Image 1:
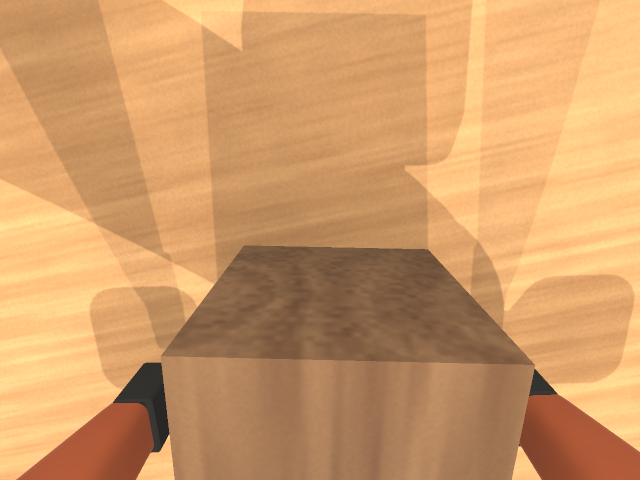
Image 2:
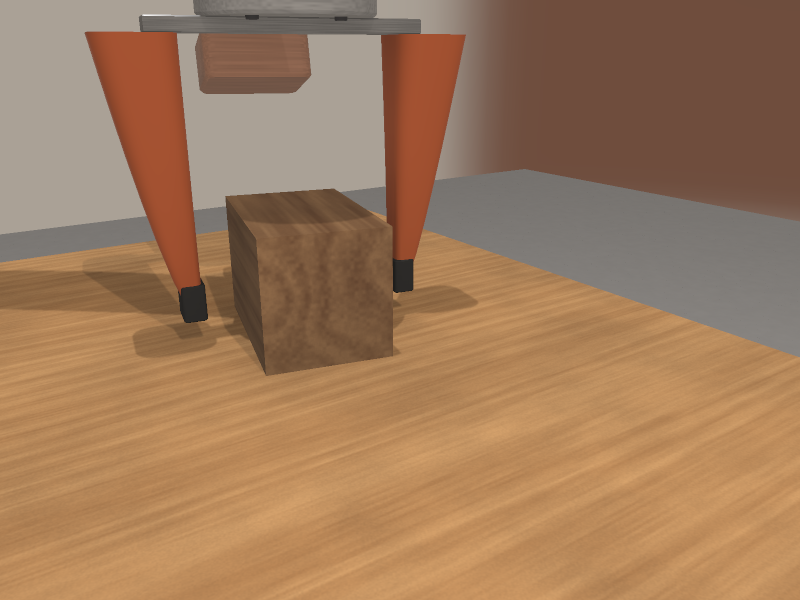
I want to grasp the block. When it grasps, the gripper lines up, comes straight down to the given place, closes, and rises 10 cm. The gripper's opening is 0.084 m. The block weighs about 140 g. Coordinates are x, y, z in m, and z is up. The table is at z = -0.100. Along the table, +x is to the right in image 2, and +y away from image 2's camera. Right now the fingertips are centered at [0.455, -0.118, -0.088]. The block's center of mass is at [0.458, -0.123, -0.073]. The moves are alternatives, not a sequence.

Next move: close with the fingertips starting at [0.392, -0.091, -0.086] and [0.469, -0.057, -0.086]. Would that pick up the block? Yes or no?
No

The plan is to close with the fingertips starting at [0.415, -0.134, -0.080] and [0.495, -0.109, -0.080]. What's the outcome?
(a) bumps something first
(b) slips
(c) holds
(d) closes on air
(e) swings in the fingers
c

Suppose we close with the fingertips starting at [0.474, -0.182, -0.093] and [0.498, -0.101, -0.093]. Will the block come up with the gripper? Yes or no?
No

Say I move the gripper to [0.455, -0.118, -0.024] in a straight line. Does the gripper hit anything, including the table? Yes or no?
No

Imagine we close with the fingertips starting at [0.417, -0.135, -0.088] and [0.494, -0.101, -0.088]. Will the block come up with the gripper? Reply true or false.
true

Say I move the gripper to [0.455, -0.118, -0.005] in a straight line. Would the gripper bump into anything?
No.

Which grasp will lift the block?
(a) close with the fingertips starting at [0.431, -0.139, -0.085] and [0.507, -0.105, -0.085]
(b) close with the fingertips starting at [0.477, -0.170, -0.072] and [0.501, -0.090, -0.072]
(a)

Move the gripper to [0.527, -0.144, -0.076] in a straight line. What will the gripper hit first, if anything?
The block

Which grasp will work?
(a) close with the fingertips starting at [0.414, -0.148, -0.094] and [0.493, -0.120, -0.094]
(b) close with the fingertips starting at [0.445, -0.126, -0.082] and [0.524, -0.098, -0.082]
(a)

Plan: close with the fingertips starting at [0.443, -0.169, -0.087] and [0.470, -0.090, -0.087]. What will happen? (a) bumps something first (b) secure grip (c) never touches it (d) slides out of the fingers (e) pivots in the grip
a
